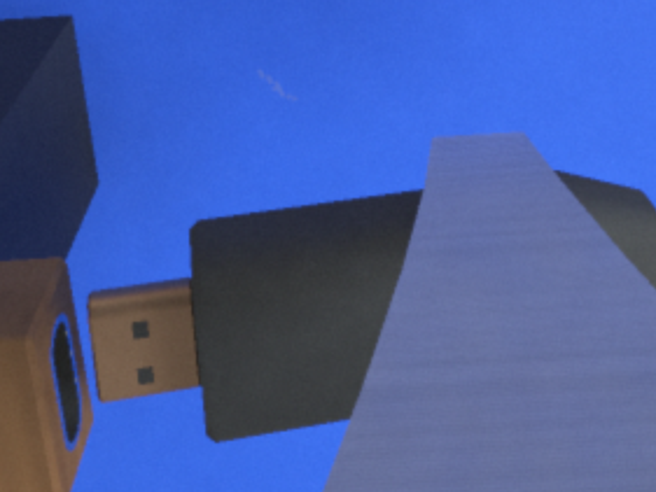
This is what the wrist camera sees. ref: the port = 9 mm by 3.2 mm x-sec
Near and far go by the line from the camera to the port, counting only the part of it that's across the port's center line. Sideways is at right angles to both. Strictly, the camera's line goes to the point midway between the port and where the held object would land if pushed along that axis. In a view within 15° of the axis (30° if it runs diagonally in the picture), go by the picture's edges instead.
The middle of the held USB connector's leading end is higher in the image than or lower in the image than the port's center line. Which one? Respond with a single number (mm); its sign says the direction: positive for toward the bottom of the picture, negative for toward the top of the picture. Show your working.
Tip at (93, 348), port at (66, 382)
Gap along the axis ≈ 2.4 mm
Pushed straight in, it lands at (58, 350)
Its miss has a component of 32.9 px toward the top of the picture
Scale that way ≈ 16.23 px/mm
Offset = 32.9 / 16.23 = 2.0 mm
Answer: -2.0
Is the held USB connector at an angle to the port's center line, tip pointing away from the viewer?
no
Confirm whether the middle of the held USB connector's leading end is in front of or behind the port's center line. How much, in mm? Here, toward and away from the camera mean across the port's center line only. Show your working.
Tip at (93, 348), port at (66, 382)
Gap along the axis ≈ 2.4 mm
Pushed straight in, it lands at (58, 350)
Its miss has a component of 9.2 px toward the viewer
Scale that way ≈ 4.51 px/mm
Offset = 9.2 / 4.51 = 2.0 mm
Answer: 2.0 mm in front
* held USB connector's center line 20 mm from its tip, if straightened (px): (388, 330)
